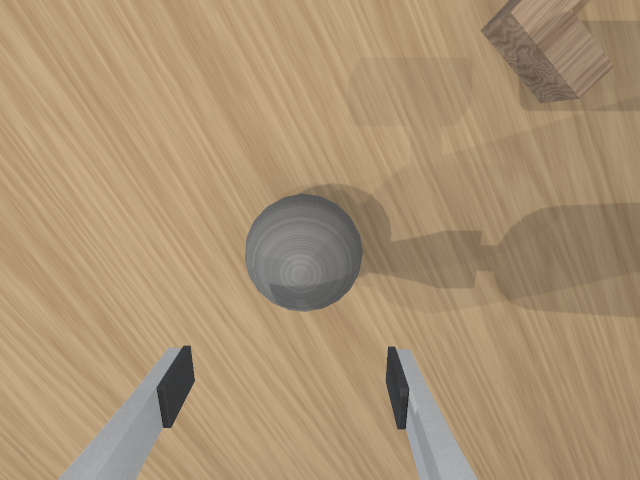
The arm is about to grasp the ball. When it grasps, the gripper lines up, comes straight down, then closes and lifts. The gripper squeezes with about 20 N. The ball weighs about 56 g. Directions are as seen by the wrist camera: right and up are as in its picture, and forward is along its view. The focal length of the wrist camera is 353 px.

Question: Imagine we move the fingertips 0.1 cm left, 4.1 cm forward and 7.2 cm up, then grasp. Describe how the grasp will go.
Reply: The fingers miss it, and close on air.

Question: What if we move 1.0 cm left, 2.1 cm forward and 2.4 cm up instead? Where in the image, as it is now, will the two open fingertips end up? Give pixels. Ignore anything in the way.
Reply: (188, 279) and (349, 279)

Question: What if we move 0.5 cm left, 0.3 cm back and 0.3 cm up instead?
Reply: (173, 357) and (371, 358)

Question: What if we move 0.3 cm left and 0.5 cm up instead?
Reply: (184, 347) and (377, 348)

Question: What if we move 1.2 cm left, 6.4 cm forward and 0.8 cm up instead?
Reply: (215, 301) and (337, 301)
